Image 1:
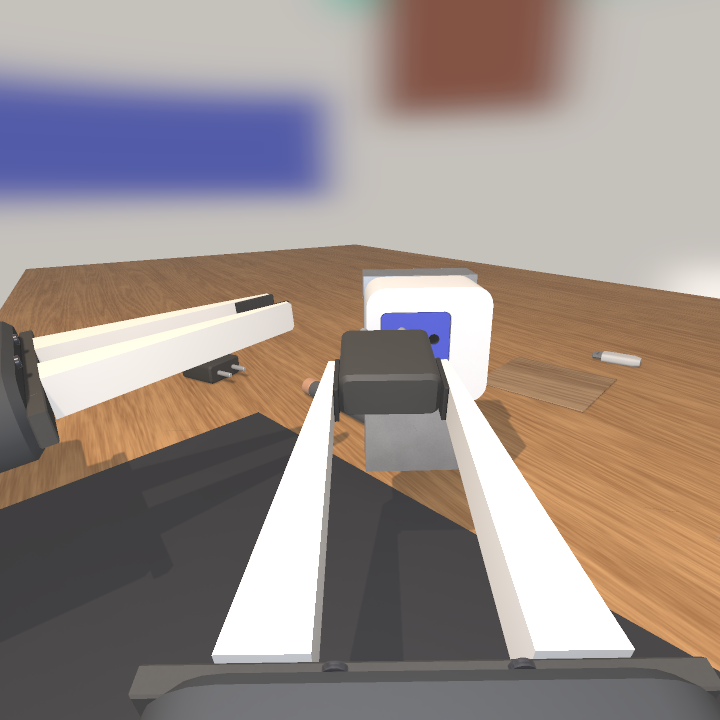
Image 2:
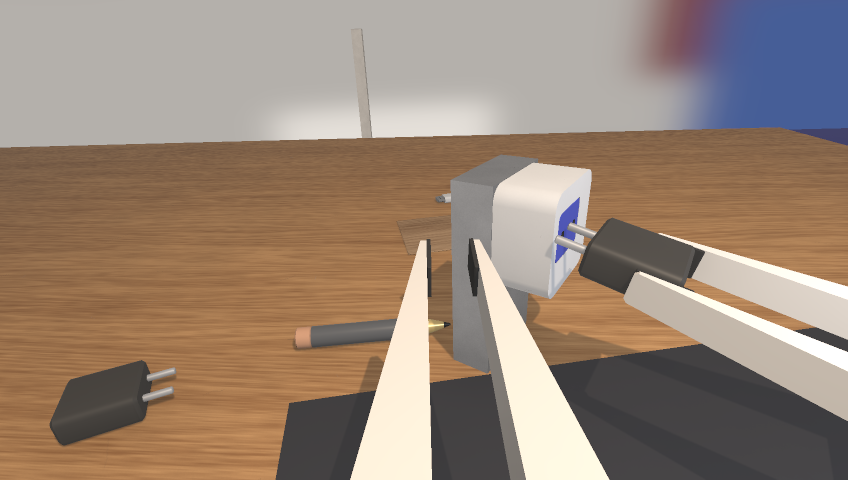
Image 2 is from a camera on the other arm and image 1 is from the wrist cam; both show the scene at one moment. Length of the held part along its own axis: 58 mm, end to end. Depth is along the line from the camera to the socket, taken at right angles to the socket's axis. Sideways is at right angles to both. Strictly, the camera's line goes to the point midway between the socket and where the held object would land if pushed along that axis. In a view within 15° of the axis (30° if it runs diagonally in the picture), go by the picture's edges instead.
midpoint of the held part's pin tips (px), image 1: (382, 331)
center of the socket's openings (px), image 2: (568, 229)
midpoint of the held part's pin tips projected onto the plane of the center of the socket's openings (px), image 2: (558, 231)

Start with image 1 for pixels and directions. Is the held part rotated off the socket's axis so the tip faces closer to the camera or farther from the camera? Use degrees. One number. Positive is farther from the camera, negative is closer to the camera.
-9.8
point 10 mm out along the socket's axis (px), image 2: (586, 233)
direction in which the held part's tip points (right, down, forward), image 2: [-0.81, -0.38, 0.45]

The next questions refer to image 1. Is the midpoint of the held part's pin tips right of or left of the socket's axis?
left

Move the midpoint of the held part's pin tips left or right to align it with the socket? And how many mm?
14 mm right

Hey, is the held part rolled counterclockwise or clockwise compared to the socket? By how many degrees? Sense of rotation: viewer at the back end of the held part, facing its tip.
0.0°
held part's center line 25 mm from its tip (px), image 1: (385, 355)
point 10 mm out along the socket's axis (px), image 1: (418, 345)
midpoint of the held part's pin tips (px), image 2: (562, 232)
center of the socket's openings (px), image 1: (415, 339)

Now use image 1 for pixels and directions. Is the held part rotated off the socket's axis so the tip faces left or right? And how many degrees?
4.3° right

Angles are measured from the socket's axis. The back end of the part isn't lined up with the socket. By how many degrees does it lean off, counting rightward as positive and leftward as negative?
-4.3°

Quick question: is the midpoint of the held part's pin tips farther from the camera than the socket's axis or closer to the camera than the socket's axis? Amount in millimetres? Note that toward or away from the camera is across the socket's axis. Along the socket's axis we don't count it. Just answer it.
11 mm closer

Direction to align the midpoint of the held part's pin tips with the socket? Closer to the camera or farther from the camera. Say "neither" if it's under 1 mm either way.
farther
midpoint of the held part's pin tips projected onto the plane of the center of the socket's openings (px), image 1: (382, 330)

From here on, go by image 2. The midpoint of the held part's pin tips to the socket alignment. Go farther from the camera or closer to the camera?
farther

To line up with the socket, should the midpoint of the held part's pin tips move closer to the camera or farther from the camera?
farther

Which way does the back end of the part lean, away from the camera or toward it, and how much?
Away from the camera, 3.6 degrees.

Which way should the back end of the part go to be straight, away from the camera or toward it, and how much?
Toward the camera, 3.6 degrees.
